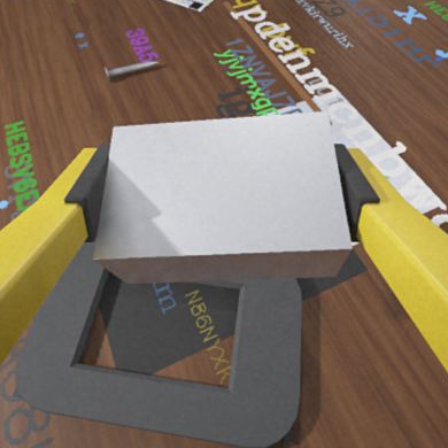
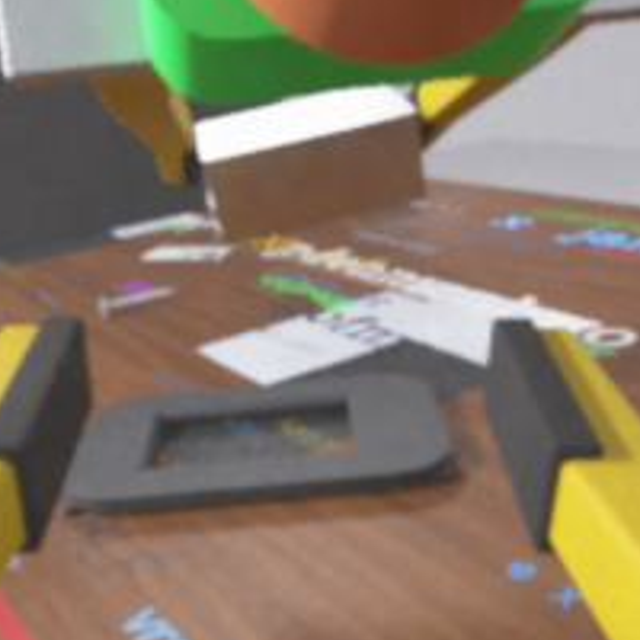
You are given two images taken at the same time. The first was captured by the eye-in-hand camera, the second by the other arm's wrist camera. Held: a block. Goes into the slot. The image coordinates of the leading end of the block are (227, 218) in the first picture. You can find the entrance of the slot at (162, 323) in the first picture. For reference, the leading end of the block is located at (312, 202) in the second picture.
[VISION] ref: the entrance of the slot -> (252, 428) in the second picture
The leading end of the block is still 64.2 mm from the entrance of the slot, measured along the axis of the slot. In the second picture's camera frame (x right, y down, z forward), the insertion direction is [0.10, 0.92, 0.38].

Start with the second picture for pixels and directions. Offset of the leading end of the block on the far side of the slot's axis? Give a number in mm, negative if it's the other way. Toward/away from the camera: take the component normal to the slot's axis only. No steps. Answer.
+16.5
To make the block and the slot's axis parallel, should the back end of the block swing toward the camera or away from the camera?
away
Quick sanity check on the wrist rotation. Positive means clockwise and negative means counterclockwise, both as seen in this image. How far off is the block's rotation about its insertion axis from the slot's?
-8°
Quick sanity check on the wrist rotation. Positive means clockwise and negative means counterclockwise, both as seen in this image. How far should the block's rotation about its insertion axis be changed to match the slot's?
8°
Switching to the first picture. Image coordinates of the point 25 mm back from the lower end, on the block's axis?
(218, 180)
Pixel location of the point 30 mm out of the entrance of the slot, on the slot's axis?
(152, 299)
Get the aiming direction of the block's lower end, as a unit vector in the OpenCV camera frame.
[0.11, 0.48, 0.87]
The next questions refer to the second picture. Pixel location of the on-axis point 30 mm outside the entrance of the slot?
(241, 336)
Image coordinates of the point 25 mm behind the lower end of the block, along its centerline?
(298, 120)
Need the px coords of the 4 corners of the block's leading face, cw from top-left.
(210, 205), (391, 162), (427, 199), (223, 247)
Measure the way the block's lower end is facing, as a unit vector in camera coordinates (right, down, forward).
[0.18, 0.84, 0.51]
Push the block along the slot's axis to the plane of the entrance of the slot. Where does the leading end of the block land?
(330, 398)
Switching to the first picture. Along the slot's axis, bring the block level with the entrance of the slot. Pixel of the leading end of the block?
(226, 291)
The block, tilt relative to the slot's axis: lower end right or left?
right
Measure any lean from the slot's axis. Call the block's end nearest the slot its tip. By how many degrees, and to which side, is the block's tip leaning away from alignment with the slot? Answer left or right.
8 degrees, right
